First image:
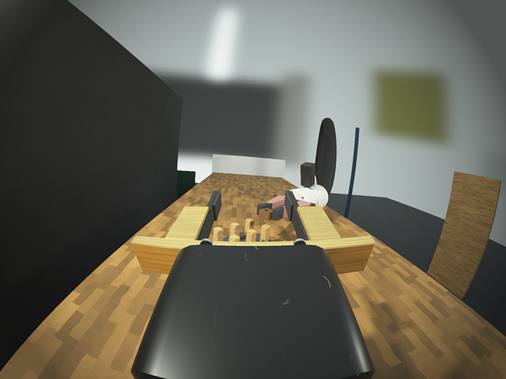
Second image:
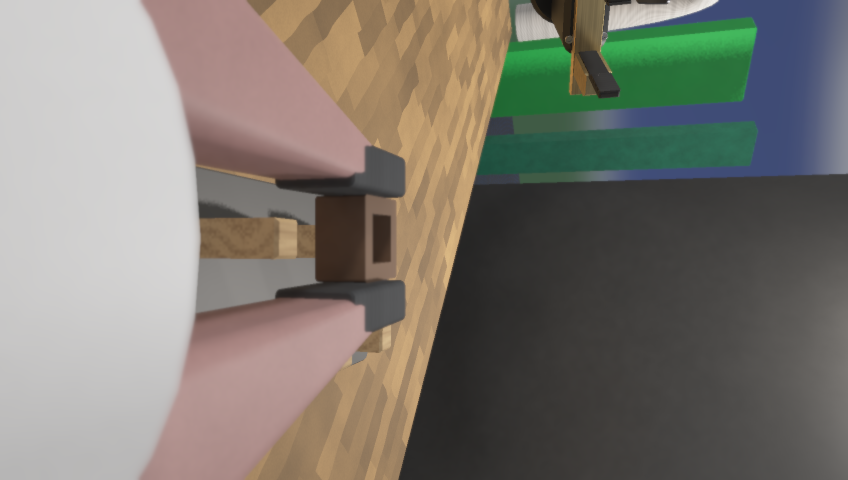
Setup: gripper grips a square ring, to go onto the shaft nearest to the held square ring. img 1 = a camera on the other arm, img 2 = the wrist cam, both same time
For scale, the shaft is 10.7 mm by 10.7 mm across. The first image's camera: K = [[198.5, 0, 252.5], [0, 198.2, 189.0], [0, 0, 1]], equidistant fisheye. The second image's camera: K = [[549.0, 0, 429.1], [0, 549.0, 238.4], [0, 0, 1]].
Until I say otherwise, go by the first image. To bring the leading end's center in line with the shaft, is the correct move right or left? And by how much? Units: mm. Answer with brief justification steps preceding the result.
Leading end at (266, 217), shaft at (266, 225)
Gap along the axis ≈ 13.5 mm
Pushed straight on, it lands at (266, 225)
Its miss has a component of 0.0 px right
Scale that way ≈ 0.6 px/mm
Offset = 0.0 / 0.6 = 0.0 mm
Answer: 0.0 mm

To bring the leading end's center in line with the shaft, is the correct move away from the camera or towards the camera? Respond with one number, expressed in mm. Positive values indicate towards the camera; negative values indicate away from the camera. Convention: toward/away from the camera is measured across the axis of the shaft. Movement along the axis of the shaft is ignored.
0.1

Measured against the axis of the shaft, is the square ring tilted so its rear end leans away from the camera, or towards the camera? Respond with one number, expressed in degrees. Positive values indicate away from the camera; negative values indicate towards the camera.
0

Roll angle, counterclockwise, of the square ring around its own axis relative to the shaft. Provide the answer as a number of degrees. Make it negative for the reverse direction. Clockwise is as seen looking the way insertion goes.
2
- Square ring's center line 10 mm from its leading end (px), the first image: (267, 212)
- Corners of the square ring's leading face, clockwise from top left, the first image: (258, 217), (265, 215), (275, 218), (268, 220)
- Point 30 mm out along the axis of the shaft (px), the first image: (267, 208)
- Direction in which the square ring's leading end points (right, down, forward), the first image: [-0.09, 0.98, 0.18]
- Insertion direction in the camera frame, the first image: [-0.09, 0.98, 0.18]
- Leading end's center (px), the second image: (334, 238)
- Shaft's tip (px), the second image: (288, 238)
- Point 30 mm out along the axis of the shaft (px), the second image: (394, 238)
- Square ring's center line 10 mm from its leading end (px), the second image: (370, 238)
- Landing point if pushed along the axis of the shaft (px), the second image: (288, 238)
